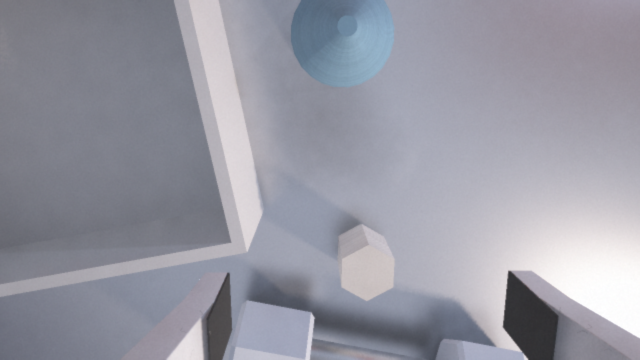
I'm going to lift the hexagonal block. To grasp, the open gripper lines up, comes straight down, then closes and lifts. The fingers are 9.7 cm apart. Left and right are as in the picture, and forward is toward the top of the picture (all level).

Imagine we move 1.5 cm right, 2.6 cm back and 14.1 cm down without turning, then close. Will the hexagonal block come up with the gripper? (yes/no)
yes

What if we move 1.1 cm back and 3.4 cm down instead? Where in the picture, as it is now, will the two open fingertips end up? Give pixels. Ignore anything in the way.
(246, 287) and (469, 286)

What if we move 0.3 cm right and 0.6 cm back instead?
(239, 318) and (511, 315)

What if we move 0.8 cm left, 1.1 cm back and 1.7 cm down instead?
(220, 306) and (464, 304)

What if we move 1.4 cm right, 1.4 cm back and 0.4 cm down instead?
(273, 330) and (535, 328)
